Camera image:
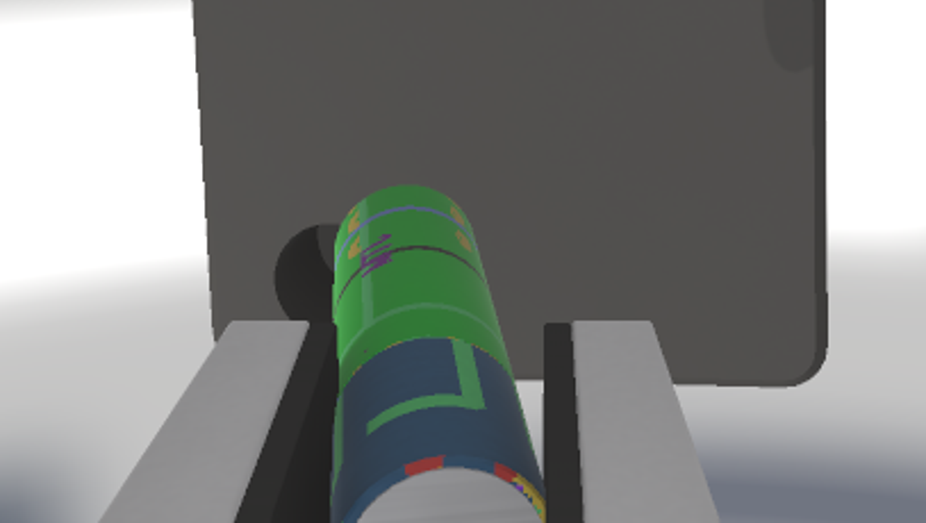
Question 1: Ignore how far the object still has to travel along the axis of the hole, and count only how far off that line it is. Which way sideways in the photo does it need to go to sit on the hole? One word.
left

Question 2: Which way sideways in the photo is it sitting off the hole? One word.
right

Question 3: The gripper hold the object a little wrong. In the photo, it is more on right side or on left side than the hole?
Right side

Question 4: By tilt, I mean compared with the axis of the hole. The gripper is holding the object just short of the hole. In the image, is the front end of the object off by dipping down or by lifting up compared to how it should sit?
up

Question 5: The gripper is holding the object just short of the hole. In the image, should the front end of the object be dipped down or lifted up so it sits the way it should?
down

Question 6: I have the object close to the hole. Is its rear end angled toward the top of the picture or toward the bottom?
Bottom

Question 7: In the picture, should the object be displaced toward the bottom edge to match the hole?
Yes

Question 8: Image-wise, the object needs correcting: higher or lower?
Lower

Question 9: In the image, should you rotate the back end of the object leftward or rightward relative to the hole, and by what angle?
Leftward, 16°

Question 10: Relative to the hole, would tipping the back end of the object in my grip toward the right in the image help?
No
